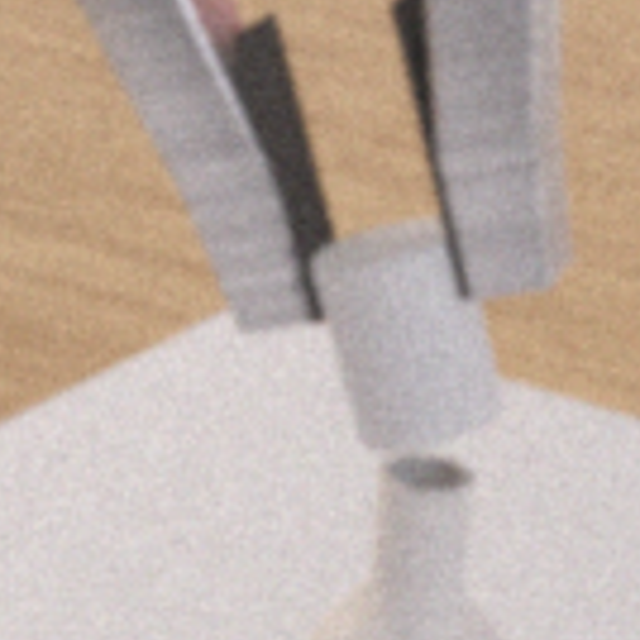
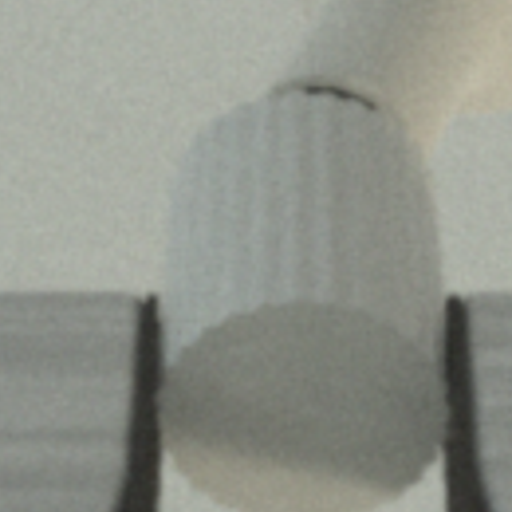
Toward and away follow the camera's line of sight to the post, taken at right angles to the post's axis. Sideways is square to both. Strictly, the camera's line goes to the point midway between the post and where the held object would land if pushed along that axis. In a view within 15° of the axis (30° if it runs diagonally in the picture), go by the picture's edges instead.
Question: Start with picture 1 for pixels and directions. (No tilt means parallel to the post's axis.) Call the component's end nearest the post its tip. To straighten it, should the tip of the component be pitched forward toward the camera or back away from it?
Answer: The tip should be pitched back away from the camera.
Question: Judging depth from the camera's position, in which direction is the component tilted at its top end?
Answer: Away from the camera's position
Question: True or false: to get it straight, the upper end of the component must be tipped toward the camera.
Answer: True
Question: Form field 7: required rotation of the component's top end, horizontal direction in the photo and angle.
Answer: Right, 19.3°
